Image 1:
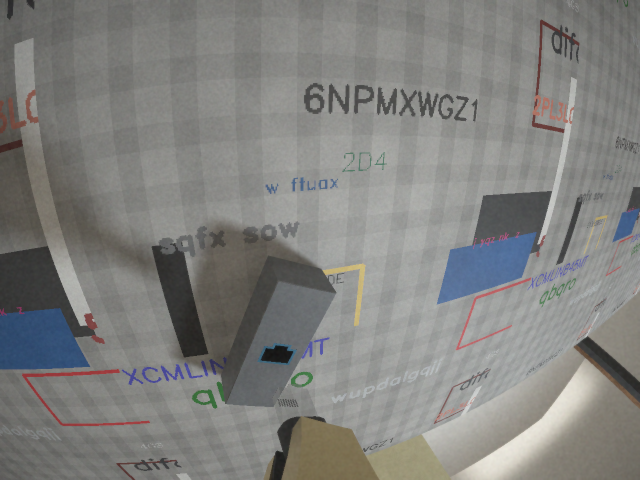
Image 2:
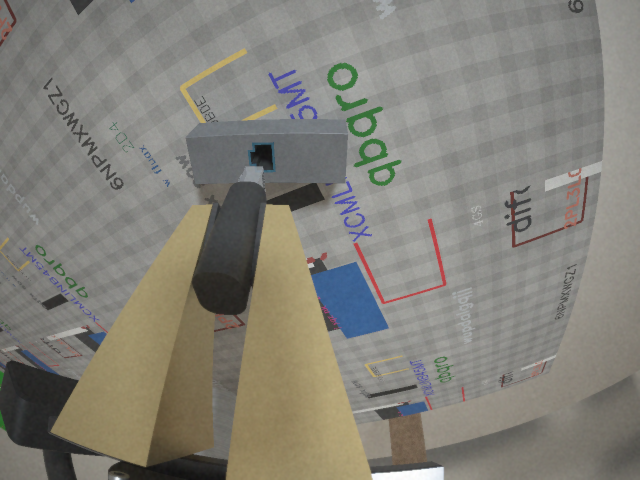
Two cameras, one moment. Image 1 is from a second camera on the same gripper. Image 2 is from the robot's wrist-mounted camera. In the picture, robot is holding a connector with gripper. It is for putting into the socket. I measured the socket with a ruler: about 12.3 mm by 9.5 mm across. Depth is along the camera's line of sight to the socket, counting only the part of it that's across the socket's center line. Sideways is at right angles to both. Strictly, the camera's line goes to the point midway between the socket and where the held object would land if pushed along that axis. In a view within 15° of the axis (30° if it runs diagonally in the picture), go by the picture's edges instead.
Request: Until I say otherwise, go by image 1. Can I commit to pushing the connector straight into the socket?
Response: Yes. It's lined up and straight, so push it straight in.
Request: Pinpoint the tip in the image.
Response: [289, 392]
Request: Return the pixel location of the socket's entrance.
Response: [277, 355]
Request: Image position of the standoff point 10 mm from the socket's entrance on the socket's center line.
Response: [282, 374]
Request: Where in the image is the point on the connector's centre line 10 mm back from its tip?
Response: [297, 414]
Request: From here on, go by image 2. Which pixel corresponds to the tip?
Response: [255, 179]
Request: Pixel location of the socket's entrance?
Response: [264, 157]
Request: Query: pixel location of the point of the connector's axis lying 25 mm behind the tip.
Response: [242, 218]
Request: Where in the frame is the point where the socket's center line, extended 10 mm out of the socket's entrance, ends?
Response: [260, 168]
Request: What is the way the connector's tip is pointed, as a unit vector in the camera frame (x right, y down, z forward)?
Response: [0.01, -0.64, 0.76]
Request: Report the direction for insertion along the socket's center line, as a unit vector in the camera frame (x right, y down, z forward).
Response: [0.01, -0.64, 0.77]
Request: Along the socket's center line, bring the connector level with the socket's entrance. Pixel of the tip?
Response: [264, 157]
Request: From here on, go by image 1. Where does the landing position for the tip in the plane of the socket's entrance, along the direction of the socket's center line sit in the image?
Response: [277, 355]
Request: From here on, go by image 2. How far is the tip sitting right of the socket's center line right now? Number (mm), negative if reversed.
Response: 0
